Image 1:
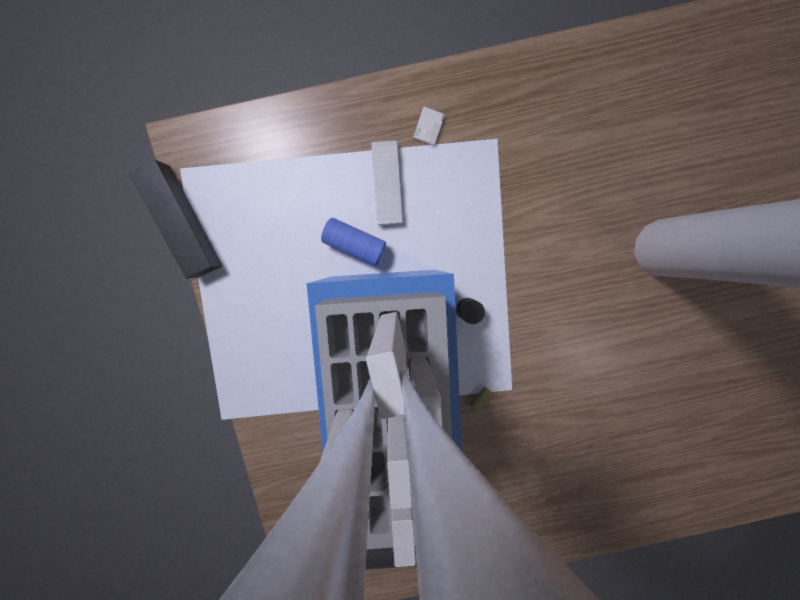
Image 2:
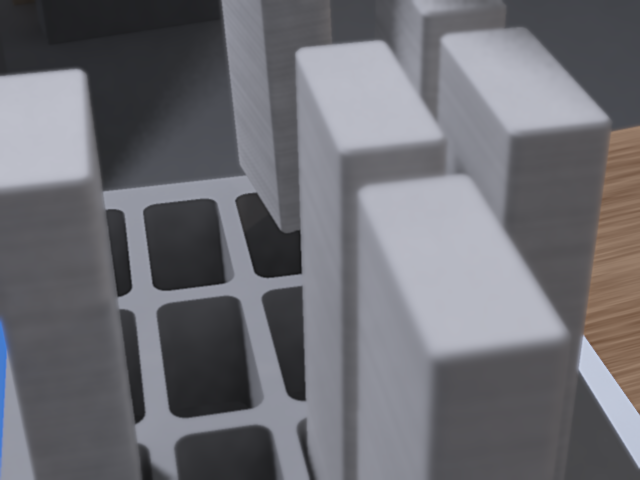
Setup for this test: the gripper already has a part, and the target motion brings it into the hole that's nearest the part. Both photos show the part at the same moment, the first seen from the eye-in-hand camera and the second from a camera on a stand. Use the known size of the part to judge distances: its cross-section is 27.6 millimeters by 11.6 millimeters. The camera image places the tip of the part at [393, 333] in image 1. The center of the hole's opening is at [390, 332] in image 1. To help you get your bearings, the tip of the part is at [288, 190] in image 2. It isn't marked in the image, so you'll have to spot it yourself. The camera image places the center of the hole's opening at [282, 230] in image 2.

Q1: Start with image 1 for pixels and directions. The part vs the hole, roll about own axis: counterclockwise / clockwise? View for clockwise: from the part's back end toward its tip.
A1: counterclockwise
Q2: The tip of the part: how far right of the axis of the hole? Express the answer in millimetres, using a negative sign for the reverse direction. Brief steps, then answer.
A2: Tip at [393, 333], hole at [390, 332]
Gap along the axis ≈ 7.8 mm
Pushed straight in, it lands at [393, 330]
Its miss has a component of 2.3 px right
Scale that way ≈ 1.43 px/mm
Offset = 2.3 / 1.43 = 1.6 mm
So: +1.6
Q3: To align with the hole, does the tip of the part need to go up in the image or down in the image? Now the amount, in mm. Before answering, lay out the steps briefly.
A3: Tip at [393, 333], hole at [390, 332]
Gap along the axis ≈ 7.8 mm
Pushed straight in, it lands at [393, 330]
Its miss has a component of 2.0 px up in the image
Scale that way ≈ 1.41 px/mm
Offset = 2.0 / 1.41 = 1.4 mm
So: down, 1.4 mm
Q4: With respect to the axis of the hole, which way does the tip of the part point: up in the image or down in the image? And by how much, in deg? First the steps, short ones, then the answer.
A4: Tip at [393, 333]
50 mm back along its center line: [390, 357]
If it were straight, that would be at [394, 355]
The difference has a component of 2.4 px down in the image
At about 1.88 px/mm, that's 2.4 / 1.88 = 1.3 mm
Its back end leans asin(1.3 / 50) = 1° that way, so its tip points up in the image
So: up, 1°
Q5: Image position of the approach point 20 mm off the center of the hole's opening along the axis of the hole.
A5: [390, 339]
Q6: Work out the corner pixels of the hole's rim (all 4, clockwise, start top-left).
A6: [378, 311], [400, 310], [402, 353], [381, 354]
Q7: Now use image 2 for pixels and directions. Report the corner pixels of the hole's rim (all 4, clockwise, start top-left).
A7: [233, 194], [305, 186], [336, 269], [256, 280]
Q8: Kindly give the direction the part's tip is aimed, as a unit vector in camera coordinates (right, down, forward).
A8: [0.05, 0.82, 0.57]
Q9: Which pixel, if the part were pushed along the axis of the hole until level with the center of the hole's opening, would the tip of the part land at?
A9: [289, 225]
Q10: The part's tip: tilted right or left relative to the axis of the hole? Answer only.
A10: right
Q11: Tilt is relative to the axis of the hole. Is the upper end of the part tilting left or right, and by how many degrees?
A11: Left, 2 degrees
